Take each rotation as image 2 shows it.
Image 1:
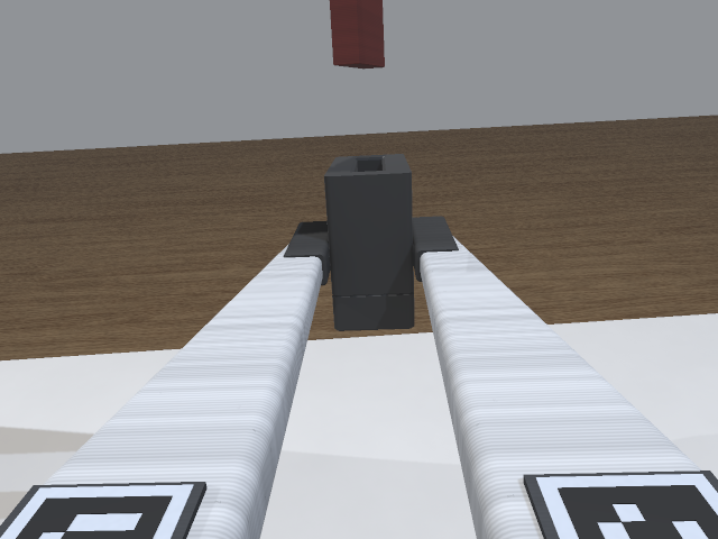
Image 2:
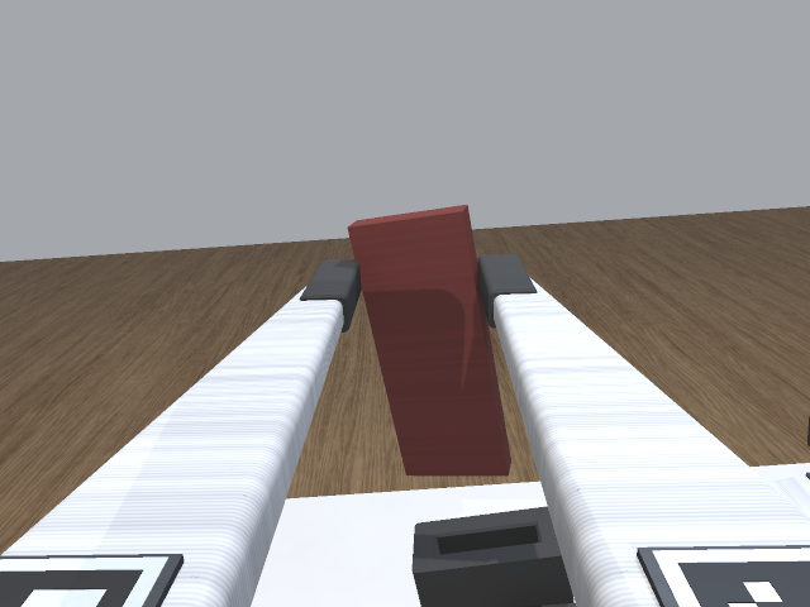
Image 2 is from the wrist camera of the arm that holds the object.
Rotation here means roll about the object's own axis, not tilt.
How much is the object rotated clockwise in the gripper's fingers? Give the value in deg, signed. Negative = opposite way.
15
